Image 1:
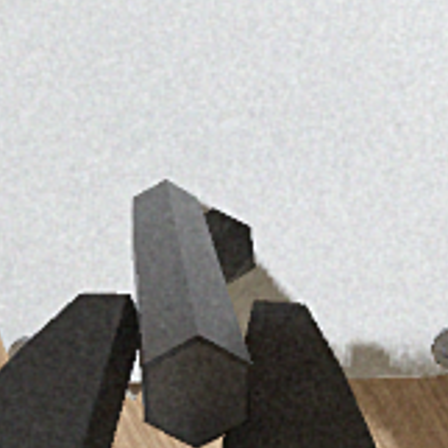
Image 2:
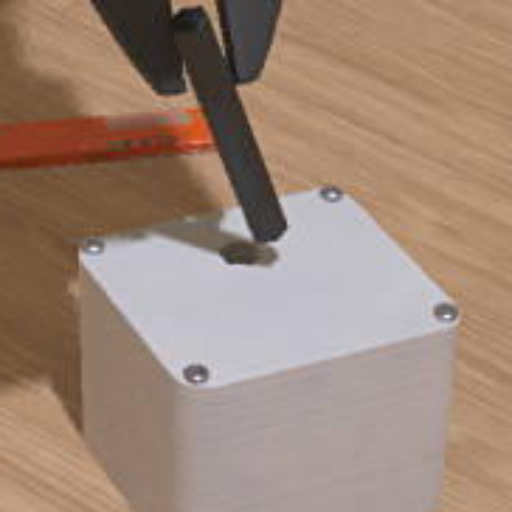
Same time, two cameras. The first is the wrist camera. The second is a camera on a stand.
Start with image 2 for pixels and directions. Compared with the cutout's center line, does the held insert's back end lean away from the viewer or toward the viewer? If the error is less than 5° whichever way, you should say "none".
Toward
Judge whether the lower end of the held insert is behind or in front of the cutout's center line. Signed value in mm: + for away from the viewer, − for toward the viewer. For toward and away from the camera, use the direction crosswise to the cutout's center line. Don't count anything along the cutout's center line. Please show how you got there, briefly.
Image 2: tip at (269, 231), cutout at (240, 253)
Image 1: tip at (164, 216), cutout at (218, 248)
Let g be the gap along the axis, d the offset away from image 2's camera, and s the offset to the right in image 2
s ≈ 8.0 mm
In image 2 it looks 6.4 mm out along the axis: 0.85 g + 0.52 d = 6.4
In image 1 it looks 2.2 mm out along the axis: 0.4 g + 0.86 d + 0.33 s = 2.2
Solving: g = 11.0 mm, d = -5.6 mm
Answer: -5.6
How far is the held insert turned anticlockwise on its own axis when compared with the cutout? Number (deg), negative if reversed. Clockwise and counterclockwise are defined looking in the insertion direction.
-9
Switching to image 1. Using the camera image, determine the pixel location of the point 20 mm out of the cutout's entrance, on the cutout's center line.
(182, 287)
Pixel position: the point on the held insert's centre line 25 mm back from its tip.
(172, 260)
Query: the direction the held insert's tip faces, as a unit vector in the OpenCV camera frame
[-0.28, -0.23, 0.93]
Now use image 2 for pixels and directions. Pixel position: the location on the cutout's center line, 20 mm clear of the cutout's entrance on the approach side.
(242, 190)
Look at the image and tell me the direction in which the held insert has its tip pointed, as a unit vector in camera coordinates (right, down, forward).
[0.26, 0.57, 0.78]
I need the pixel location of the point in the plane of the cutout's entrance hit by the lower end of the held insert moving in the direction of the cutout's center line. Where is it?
(268, 265)
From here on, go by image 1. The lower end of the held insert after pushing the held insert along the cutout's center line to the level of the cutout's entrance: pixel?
(186, 198)
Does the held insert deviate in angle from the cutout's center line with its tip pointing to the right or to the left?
Left
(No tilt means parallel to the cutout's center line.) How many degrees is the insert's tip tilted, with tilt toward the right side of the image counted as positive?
-21°
